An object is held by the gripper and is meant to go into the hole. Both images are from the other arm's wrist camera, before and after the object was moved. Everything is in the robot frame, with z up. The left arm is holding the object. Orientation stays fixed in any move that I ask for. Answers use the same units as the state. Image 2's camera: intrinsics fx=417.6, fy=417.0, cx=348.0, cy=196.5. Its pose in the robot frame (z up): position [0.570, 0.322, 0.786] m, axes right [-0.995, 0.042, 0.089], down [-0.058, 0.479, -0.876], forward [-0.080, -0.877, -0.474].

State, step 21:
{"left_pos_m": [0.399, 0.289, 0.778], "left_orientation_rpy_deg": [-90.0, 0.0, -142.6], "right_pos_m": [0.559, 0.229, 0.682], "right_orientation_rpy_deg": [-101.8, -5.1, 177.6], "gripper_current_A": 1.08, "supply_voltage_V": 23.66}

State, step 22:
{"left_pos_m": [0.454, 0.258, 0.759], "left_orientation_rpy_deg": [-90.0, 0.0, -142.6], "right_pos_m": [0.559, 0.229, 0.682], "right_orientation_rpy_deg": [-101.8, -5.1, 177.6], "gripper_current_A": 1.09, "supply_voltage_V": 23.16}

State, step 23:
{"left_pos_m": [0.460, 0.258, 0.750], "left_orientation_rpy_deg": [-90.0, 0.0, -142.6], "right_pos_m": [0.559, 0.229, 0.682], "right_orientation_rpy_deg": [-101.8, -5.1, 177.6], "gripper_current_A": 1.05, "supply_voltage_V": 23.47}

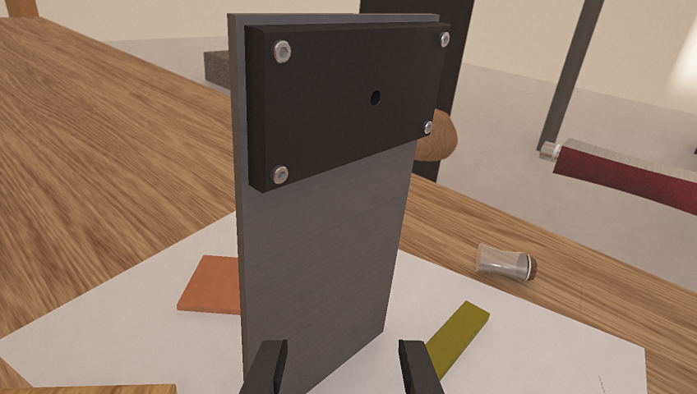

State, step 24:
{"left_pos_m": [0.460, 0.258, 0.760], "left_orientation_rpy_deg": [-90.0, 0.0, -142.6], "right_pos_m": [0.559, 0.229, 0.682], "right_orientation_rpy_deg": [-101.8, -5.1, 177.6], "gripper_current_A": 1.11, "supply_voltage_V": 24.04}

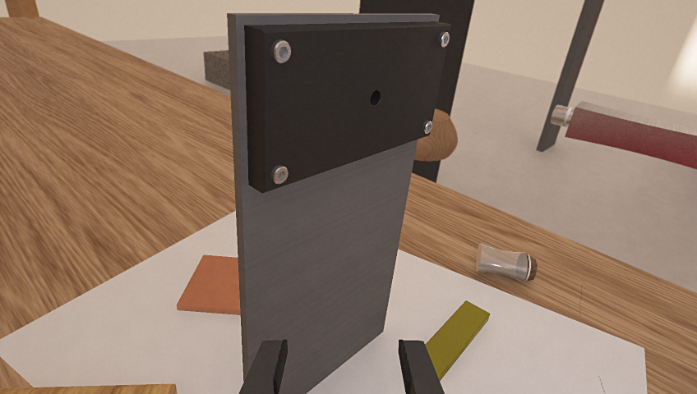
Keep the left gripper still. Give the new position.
[0.460, 0.258, 0.760]
